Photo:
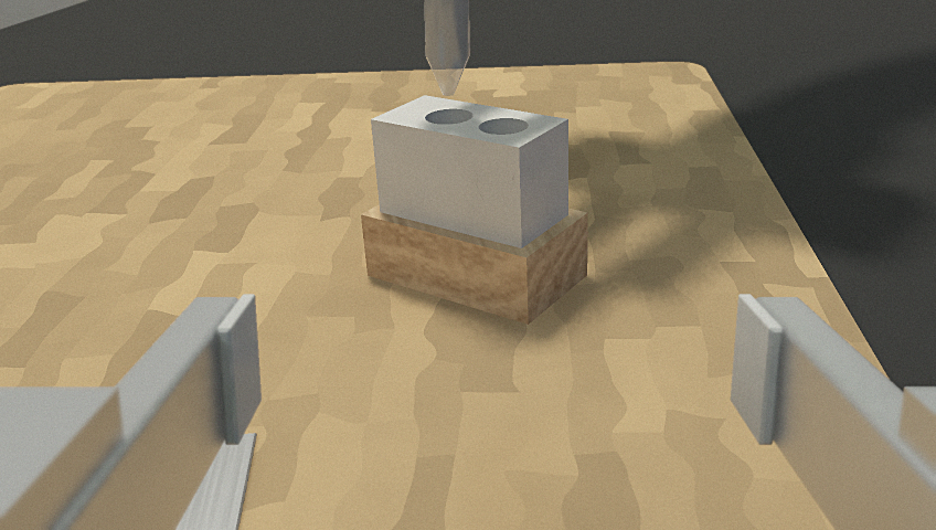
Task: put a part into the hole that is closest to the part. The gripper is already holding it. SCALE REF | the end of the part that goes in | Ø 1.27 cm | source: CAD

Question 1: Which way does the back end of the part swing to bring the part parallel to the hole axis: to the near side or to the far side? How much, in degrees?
near side, 2°

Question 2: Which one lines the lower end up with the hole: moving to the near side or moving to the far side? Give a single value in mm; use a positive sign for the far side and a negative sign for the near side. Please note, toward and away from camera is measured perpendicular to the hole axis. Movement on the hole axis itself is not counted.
0.0

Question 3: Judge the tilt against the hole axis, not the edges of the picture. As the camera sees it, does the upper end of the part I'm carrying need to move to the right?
No

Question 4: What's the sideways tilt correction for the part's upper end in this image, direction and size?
Left, 3°
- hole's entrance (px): (449, 116)
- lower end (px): (448, 94)
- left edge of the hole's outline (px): (425, 117)
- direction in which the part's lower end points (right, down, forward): [0.01, 0.91, 0.42]
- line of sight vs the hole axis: 72°
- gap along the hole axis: 6.7 mm
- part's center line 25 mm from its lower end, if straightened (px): (442, 8)
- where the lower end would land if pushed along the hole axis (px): (449, 116)
